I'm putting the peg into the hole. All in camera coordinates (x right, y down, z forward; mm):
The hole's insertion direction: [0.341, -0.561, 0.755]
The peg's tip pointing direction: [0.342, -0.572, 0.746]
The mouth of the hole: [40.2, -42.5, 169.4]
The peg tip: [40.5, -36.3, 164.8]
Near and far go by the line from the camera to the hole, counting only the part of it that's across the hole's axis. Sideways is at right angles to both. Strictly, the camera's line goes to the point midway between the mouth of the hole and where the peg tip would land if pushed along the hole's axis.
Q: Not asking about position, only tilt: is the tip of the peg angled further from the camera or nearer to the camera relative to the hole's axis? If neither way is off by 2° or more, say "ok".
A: ok
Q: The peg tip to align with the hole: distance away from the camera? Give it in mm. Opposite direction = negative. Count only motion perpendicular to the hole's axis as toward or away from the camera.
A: -1.6
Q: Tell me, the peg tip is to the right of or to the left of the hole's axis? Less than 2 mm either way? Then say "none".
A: Right
